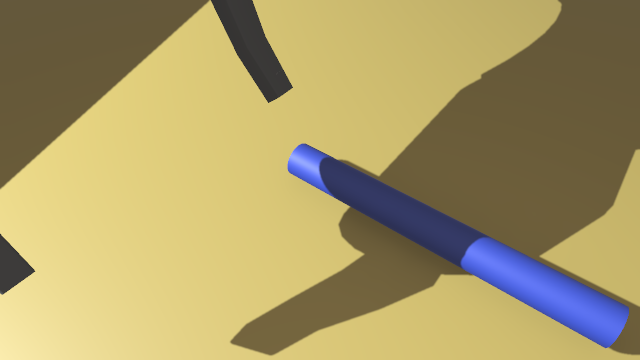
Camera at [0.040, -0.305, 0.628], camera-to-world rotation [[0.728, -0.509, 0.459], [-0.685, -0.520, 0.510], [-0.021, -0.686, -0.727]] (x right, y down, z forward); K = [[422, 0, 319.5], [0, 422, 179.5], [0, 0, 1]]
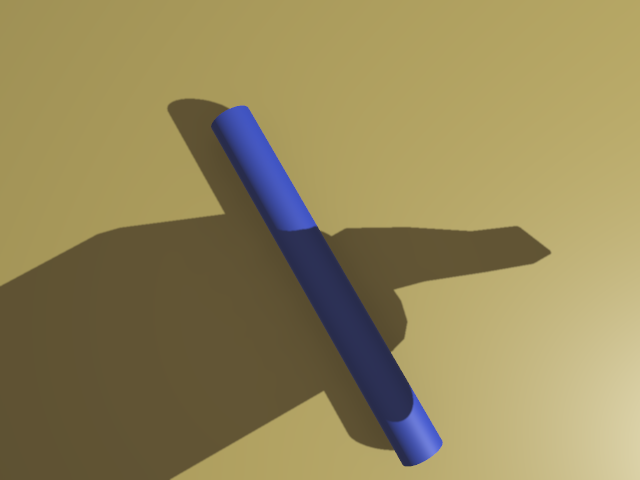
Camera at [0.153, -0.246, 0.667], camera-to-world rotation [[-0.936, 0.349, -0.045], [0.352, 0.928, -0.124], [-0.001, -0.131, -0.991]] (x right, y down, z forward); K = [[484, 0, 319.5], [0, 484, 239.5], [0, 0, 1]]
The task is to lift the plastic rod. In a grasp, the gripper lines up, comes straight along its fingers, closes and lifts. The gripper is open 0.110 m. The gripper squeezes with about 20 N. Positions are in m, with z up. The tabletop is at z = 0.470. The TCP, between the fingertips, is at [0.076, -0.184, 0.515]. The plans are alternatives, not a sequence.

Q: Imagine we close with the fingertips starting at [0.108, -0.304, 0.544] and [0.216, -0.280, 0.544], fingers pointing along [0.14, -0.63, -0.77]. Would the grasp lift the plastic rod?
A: No

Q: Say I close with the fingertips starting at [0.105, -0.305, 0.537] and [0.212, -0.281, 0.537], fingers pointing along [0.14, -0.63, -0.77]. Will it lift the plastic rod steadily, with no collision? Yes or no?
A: No

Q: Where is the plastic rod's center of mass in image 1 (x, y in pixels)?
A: [429, 228]

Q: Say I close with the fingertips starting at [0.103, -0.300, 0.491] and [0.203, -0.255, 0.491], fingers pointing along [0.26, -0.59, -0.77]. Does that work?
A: No

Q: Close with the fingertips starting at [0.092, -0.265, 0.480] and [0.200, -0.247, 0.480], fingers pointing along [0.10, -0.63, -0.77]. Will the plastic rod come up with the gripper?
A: Yes

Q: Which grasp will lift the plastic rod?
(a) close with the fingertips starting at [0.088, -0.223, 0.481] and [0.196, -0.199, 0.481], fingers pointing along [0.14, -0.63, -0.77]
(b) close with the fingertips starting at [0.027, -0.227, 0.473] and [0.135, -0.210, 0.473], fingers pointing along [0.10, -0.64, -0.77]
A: (a)
